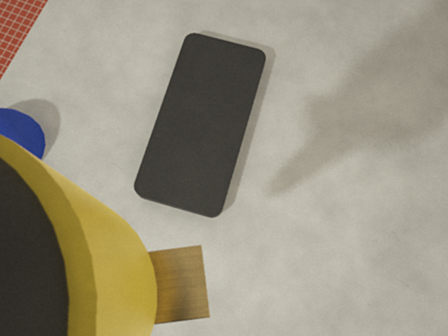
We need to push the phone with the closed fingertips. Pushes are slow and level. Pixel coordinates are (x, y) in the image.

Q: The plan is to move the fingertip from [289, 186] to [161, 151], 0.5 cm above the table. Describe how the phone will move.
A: It slides, and turns clockwise by about 40° (seen from above).
